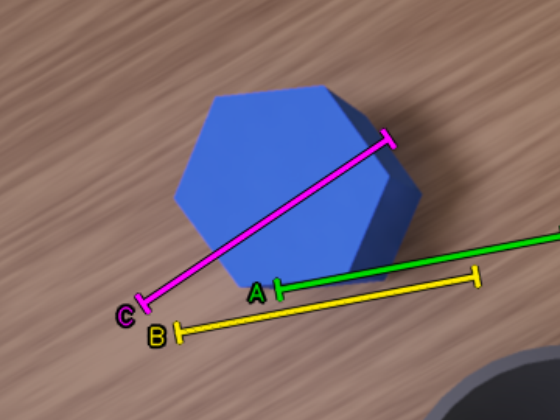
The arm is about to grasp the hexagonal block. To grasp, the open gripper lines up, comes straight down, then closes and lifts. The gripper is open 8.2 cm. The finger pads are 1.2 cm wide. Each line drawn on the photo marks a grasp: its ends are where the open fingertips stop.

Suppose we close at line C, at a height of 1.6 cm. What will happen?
It's held firmly, and lifts cleanly.
